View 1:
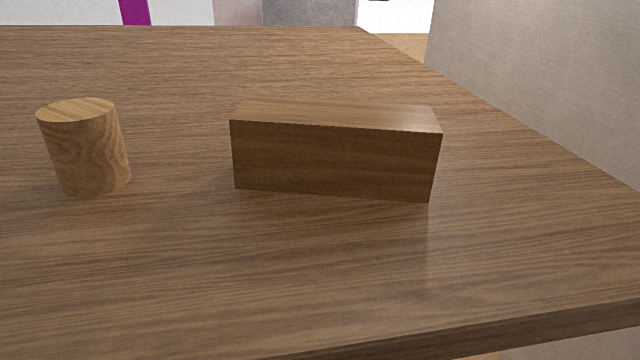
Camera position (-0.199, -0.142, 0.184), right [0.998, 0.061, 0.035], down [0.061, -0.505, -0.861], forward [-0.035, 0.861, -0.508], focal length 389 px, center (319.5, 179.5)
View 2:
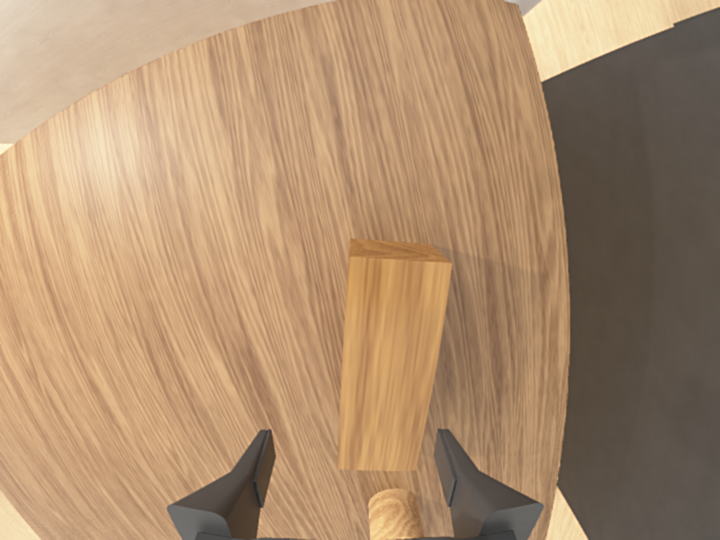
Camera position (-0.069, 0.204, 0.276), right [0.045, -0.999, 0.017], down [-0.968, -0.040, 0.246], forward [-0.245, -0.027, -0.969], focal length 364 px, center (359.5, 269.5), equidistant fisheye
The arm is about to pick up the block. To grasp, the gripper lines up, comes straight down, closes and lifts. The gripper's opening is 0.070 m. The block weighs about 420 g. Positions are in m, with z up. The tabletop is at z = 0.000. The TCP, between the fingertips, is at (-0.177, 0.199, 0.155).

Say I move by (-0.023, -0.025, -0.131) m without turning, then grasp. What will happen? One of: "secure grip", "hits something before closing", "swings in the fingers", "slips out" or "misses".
secure grip
